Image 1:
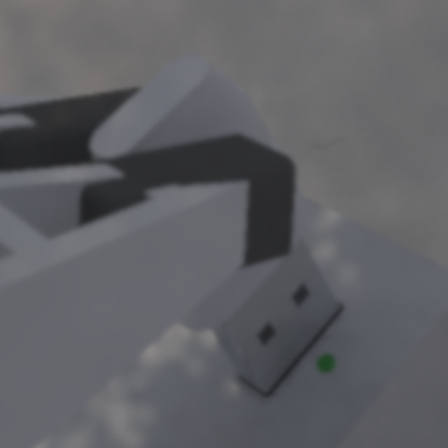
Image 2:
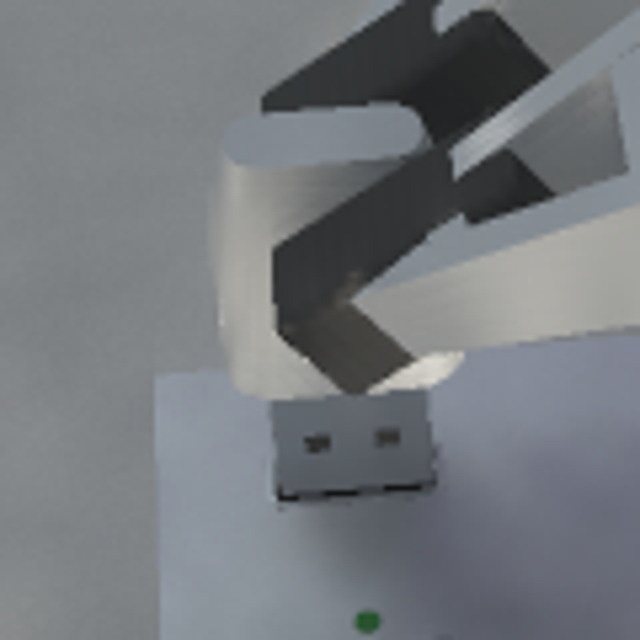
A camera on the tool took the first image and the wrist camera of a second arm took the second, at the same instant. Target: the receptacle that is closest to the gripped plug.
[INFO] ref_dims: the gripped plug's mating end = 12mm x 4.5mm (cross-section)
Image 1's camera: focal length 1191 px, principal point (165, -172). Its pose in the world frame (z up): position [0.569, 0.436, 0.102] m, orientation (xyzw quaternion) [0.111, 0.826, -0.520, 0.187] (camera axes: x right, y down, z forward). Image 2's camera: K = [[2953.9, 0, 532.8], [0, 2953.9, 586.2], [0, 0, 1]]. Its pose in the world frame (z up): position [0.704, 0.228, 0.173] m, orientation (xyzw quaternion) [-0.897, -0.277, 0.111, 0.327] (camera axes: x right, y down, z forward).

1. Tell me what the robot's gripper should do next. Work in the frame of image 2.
It's lined up and straight, so slide it straight in.
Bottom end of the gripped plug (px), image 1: (290, 341)
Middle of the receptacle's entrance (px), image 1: (291, 341)
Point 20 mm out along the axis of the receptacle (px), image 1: (213, 210)
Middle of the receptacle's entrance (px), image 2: (355, 471)
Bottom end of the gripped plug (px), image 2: (356, 469)
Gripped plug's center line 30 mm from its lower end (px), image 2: (327, 180)
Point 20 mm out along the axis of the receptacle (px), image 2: (337, 285)
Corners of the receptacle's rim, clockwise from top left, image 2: (273, 454), (432, 440), (438, 488), (276, 502)
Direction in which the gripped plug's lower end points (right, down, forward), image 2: [0.02, 0.65, 0.76]
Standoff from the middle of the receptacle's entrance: 0.2 mm
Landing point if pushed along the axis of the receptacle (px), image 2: (356, 471)
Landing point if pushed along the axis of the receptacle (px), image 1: (291, 342)
